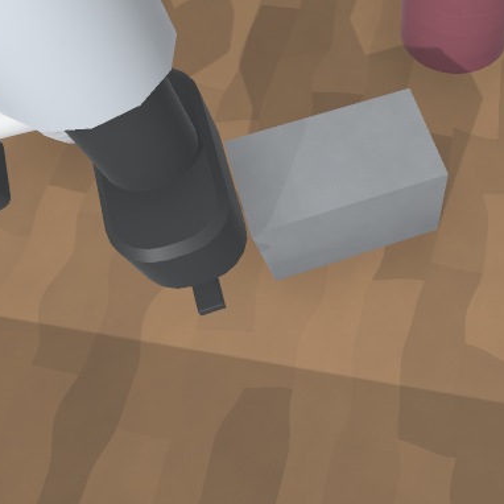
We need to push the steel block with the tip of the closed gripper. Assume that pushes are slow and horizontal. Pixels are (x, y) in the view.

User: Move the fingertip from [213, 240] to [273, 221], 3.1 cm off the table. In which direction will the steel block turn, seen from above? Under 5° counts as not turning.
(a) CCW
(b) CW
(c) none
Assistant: c
